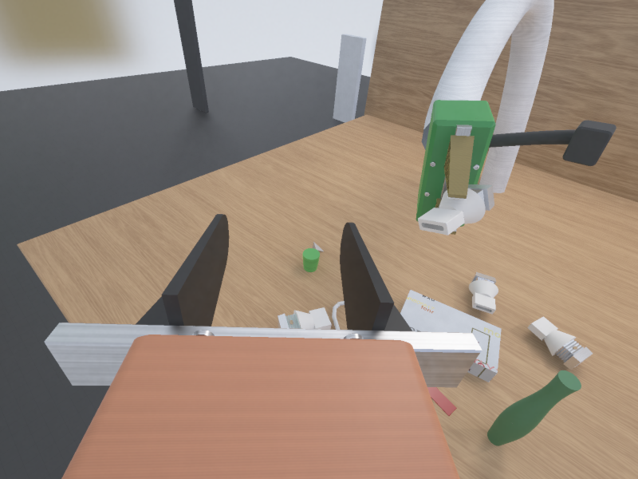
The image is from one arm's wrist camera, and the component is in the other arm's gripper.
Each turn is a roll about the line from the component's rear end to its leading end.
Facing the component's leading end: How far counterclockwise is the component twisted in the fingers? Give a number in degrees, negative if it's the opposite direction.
22
